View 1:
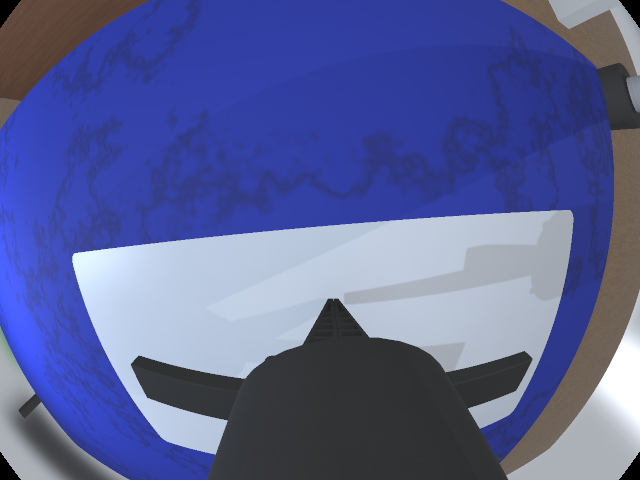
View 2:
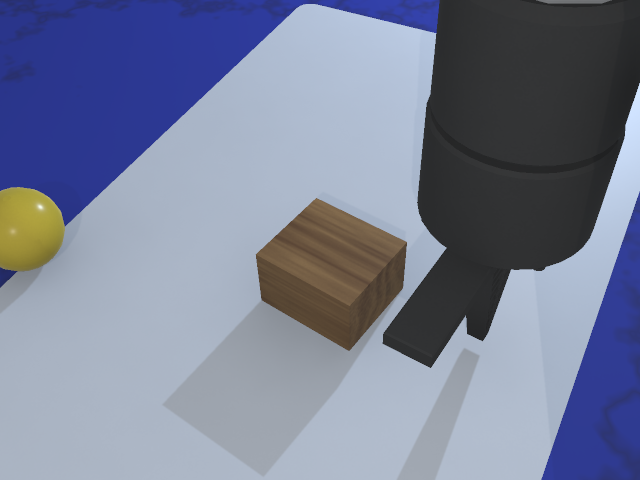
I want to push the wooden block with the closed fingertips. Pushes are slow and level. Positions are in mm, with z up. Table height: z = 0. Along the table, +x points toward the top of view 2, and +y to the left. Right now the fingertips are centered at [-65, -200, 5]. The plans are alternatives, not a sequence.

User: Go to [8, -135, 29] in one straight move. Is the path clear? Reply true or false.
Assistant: false

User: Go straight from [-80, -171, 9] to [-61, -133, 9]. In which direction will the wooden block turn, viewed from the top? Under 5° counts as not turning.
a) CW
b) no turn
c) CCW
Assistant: a

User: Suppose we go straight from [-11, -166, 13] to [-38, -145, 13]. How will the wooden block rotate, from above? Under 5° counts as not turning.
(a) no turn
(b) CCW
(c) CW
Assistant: a

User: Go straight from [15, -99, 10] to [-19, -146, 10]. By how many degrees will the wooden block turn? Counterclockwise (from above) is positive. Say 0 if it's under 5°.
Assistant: -18

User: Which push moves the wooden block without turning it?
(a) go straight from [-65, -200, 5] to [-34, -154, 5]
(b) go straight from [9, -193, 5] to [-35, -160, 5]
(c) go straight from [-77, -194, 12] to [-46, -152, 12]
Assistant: (c)

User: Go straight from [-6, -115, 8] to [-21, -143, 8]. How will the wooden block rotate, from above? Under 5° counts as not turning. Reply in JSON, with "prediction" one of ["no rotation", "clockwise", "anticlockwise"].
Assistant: {"prediction": "clockwise"}

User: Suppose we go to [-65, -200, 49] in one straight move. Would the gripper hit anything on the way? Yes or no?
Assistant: No

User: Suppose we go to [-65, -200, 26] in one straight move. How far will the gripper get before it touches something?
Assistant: All the way

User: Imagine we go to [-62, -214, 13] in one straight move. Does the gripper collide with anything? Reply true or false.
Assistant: false
